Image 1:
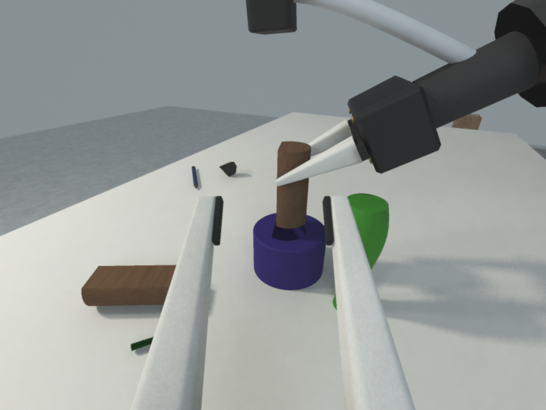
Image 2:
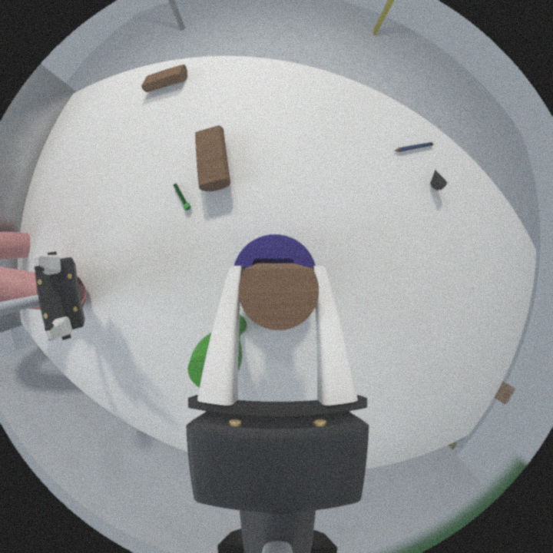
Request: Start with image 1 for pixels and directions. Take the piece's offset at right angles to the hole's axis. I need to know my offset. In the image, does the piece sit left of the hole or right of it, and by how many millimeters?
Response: Right of it, 1.8 mm
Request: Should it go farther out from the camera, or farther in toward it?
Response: Farther in toward the camera, 1.4 mm.
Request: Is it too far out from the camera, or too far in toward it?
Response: Too far out from the camera, 1.4 mm.
